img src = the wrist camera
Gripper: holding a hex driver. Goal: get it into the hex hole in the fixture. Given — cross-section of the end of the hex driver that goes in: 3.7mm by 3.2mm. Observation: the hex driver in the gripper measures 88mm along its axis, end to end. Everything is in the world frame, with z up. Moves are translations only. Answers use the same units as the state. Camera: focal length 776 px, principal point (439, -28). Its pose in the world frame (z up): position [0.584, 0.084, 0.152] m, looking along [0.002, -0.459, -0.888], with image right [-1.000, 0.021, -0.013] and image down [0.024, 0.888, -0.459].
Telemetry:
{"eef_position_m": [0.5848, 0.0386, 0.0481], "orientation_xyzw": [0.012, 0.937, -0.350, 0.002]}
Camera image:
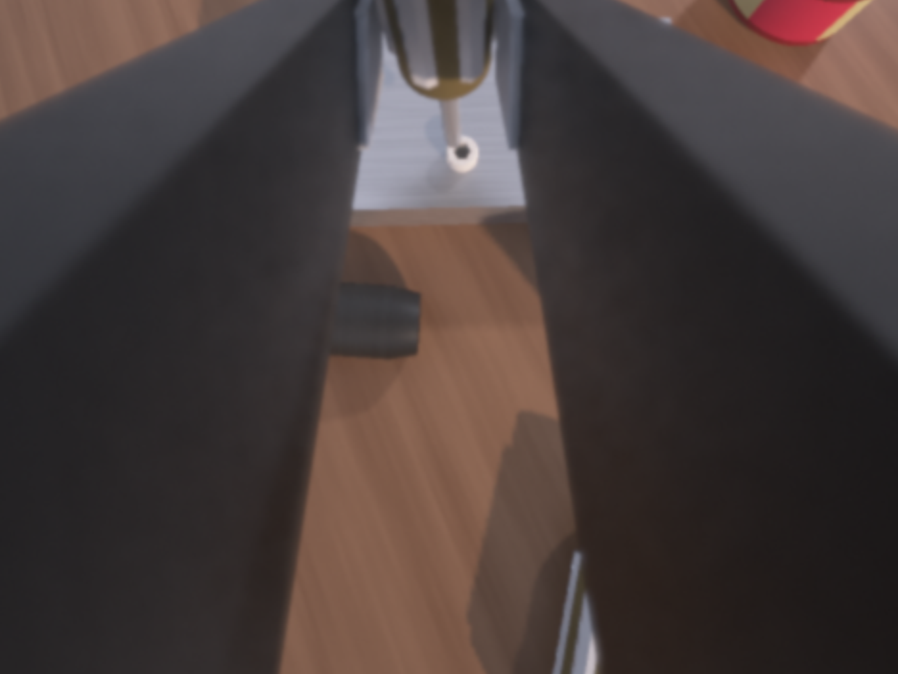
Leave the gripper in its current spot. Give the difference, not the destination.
[0.0000, 0.0000, 0.0000]
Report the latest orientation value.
[0.012, 0.937, -0.350, 0.002]
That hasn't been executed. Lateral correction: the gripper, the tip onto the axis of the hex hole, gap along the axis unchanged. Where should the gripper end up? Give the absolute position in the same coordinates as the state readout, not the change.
[0.5828, 0.0388, 0.0481]
